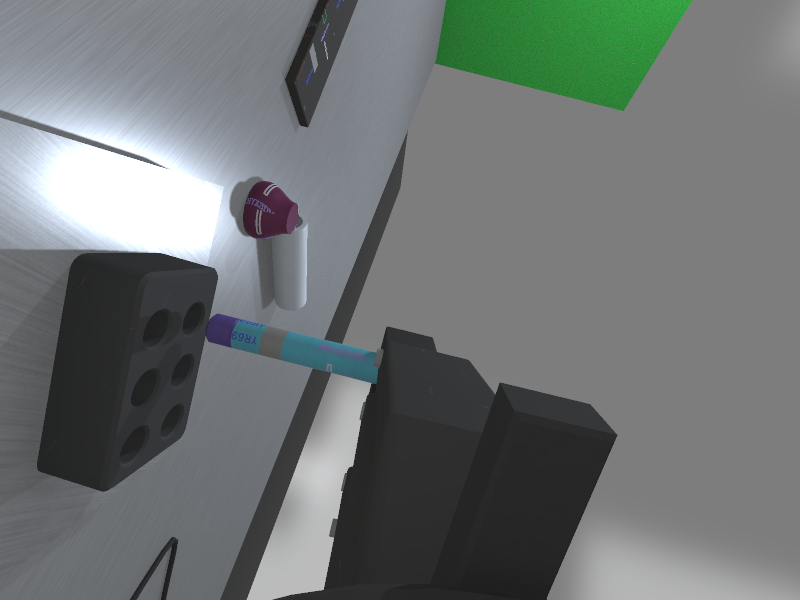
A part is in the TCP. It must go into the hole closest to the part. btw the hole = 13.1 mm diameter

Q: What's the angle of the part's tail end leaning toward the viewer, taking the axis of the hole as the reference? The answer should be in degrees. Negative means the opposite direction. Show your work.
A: If it were straight, the part would be seen about 65° from end-on
It's seen about 64° from end-on
Its tail end leans 65 - 64 = 1° toward the viewer, so its leading end points away from the viewer
Final answer: 1
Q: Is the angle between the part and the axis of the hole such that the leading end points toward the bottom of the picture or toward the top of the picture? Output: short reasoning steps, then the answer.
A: Leading end at [212, 327]
50 mm back along its center line: [335, 358]
If it were straight, that would be at [334, 363]
The difference has a component of 5.1 px toward the top of the picture
At about 2.65 px/mm, that's 5.1 / 2.65 = 1.9 mm
Its tail end leans asin(1.9 / 50) = 2° that way, so its leading end points toward the bottom of the picture
Final answer: down
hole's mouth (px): [194, 319]
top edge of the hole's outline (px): [200, 303]
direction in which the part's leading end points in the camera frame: [-0.97, -0.23, 0.06]
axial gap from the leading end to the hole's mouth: 8.3 mm
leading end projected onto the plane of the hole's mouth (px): [192, 321]
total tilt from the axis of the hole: 2°
